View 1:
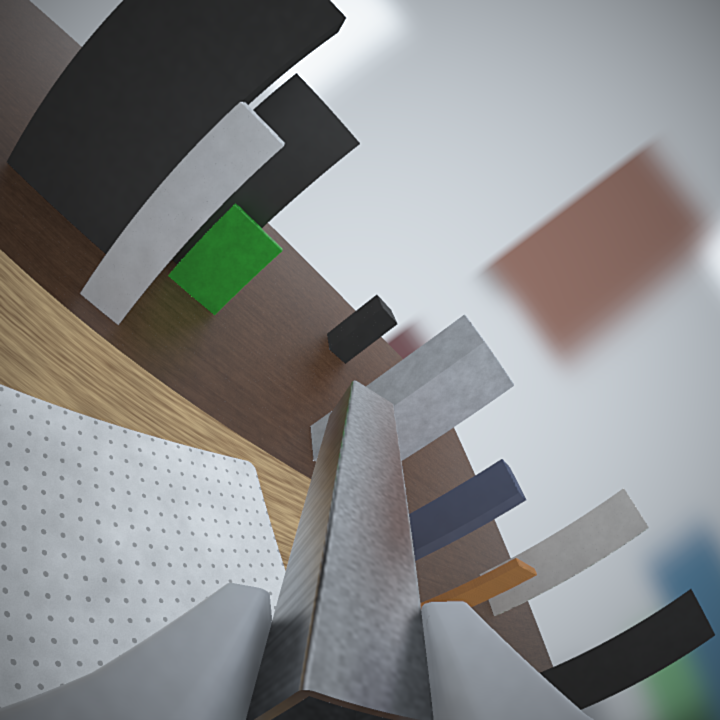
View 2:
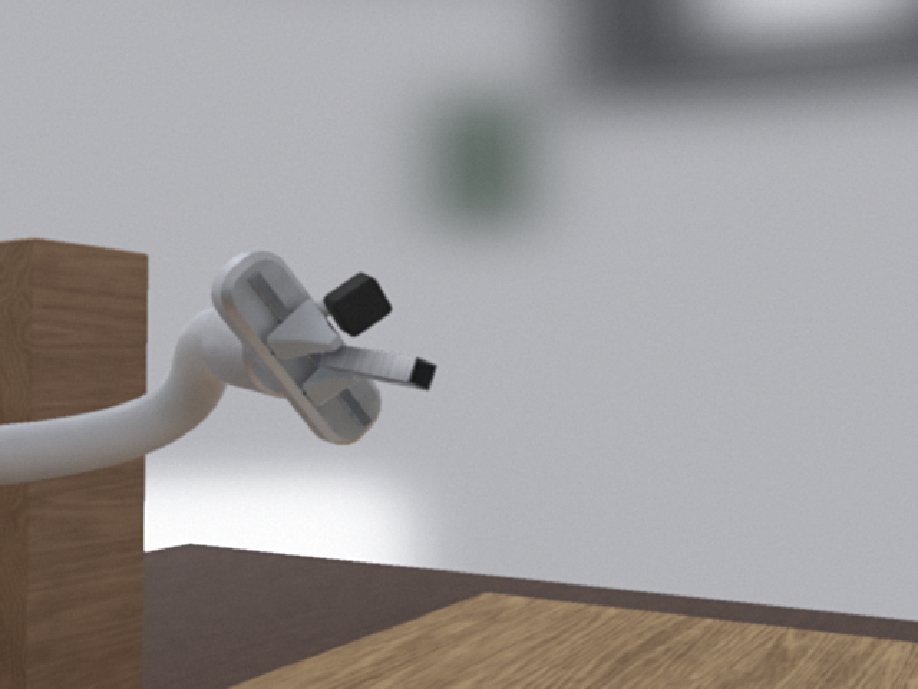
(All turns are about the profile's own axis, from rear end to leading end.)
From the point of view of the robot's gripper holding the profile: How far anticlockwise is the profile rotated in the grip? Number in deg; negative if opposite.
-28.7
